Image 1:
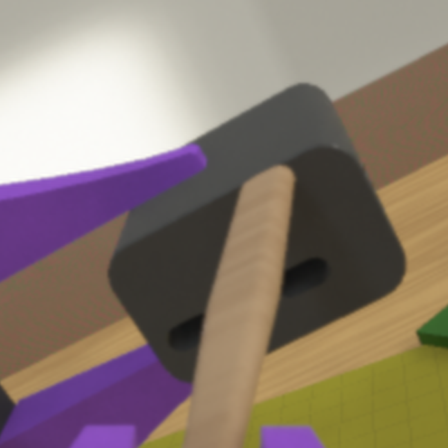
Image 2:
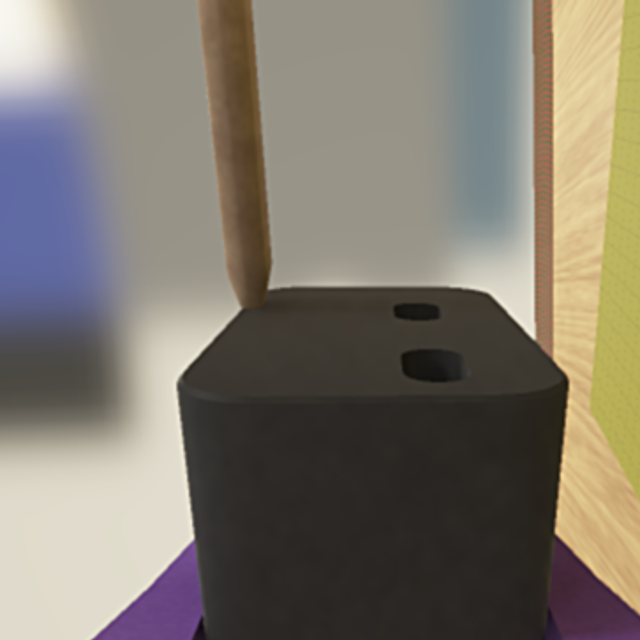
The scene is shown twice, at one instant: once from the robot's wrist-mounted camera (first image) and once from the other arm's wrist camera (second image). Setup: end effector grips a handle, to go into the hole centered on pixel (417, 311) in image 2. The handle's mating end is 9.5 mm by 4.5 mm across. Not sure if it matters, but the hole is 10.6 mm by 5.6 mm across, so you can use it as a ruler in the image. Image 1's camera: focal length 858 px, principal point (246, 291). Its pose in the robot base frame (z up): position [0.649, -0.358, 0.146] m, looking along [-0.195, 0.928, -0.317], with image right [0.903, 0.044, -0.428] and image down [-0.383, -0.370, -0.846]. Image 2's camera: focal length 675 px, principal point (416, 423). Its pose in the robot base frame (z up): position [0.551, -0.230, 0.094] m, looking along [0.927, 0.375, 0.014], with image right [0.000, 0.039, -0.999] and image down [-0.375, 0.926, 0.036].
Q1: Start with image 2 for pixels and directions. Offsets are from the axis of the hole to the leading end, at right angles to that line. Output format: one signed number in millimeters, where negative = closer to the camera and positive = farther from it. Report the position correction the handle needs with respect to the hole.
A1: -4.6
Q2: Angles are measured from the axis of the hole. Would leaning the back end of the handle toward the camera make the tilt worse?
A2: Yes
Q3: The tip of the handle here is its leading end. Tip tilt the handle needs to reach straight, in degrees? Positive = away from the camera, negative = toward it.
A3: -6.2°
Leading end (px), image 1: (269, 178)
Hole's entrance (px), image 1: (302, 277)
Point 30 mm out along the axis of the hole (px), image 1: (315, 355)
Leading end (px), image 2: (253, 301)
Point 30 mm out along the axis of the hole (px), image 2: (421, 16)
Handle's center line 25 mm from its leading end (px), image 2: (231, 65)
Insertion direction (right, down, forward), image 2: [-0.01, 0.94, 0.35]
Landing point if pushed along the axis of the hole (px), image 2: (253, 305)
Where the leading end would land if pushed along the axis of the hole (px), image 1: (269, 177)
